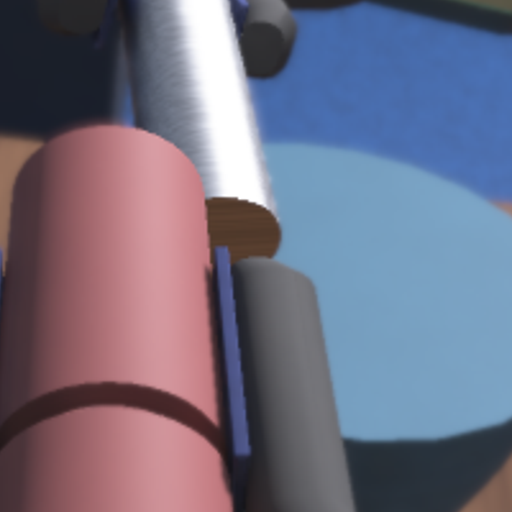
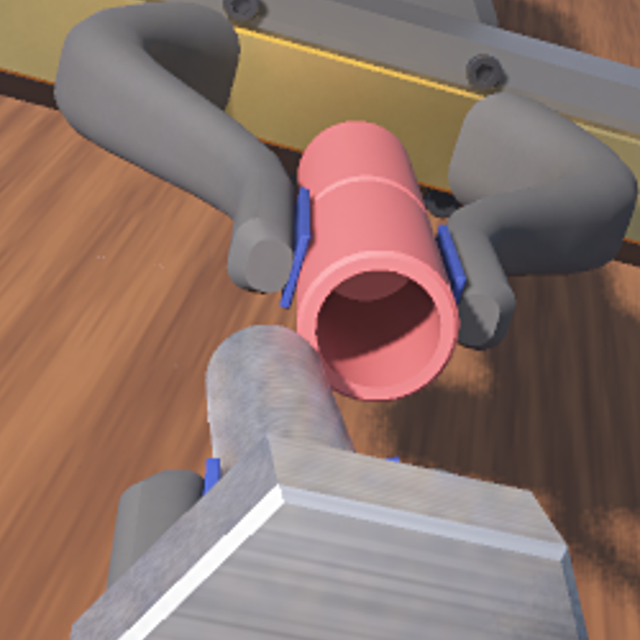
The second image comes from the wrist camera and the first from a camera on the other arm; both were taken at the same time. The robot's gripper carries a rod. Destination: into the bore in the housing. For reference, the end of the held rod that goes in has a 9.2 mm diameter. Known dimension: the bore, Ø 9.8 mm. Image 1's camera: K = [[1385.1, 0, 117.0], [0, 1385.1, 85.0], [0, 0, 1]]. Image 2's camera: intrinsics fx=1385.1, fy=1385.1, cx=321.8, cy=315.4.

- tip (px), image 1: (216, 242)
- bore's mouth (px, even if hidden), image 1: (108, 198)
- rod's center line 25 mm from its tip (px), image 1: (175, 17)
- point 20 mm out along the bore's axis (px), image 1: (107, 31)
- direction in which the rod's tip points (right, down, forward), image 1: [0.08, 0.66, -0.75]
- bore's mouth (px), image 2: (378, 329)
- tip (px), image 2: (265, 381)
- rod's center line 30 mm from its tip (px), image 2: (305, 547)
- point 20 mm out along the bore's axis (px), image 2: (394, 439)
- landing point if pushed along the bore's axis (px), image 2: (265, 372)
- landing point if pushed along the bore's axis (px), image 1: (218, 262)
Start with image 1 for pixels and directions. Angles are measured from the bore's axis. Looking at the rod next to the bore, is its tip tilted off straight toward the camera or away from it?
Its tip is tilted off away from the camera.
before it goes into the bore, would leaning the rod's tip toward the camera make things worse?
no
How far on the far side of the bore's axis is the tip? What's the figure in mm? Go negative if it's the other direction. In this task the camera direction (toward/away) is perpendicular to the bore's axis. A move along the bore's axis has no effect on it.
+6.2
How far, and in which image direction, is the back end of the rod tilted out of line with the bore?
4.0° to the left
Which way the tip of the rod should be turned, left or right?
It should be turned to the left.
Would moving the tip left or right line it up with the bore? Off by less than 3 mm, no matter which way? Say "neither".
left
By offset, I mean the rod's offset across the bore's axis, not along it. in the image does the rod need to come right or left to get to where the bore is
left
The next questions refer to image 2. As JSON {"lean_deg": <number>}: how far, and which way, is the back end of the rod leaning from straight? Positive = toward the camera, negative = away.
{"lean_deg": 4.3}
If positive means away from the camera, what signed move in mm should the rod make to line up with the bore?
-3.2 mm
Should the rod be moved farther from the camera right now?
No
